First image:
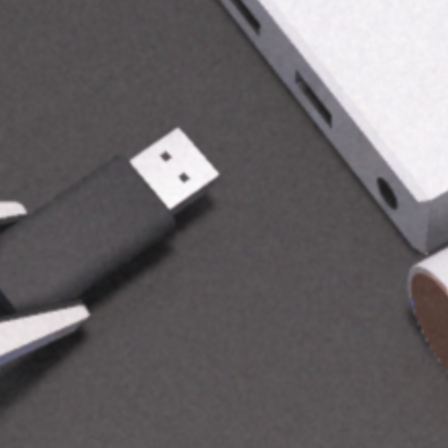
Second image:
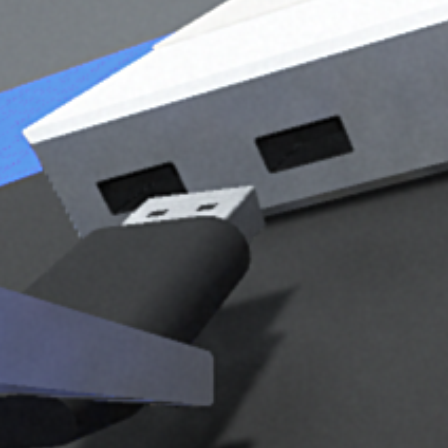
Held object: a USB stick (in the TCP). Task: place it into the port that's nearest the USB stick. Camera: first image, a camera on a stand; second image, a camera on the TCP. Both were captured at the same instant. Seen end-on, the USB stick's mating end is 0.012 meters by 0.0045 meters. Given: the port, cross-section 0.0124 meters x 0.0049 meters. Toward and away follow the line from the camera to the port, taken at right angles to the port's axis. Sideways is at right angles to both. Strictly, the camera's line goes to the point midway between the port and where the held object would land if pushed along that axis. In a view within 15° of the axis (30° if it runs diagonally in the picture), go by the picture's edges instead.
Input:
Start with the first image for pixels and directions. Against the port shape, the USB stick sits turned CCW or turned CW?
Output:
CW

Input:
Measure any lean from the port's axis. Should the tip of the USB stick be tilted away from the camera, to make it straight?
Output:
No

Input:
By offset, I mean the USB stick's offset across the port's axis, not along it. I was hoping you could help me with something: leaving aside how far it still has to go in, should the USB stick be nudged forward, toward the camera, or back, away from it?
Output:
back

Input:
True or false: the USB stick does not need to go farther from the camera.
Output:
False

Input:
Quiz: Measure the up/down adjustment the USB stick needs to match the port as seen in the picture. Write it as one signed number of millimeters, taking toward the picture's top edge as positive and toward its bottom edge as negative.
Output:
-0.8 mm

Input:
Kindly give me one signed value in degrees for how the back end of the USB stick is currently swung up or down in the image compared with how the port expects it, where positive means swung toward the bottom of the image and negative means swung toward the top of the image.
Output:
+6°

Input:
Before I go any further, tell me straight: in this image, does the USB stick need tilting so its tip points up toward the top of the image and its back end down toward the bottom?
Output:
No

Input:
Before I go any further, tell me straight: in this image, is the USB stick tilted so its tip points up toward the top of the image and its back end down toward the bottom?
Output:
Yes
